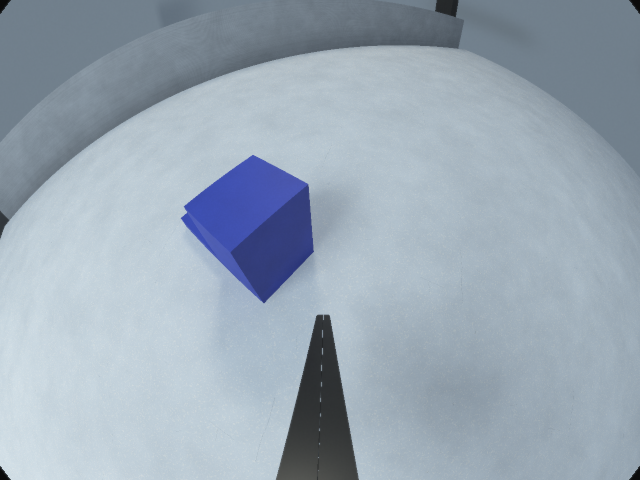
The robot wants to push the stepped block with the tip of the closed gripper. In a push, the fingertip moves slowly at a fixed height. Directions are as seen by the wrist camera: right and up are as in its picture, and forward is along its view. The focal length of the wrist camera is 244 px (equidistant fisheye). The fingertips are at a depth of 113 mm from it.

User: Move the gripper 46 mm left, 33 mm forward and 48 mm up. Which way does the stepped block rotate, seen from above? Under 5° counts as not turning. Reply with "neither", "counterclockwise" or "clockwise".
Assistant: neither

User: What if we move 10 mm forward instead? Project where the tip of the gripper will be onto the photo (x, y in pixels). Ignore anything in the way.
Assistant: [322, 311]

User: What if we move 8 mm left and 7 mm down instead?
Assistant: [307, 331]

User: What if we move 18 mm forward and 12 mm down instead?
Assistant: [322, 327]

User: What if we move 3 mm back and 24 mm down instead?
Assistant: [323, 364]
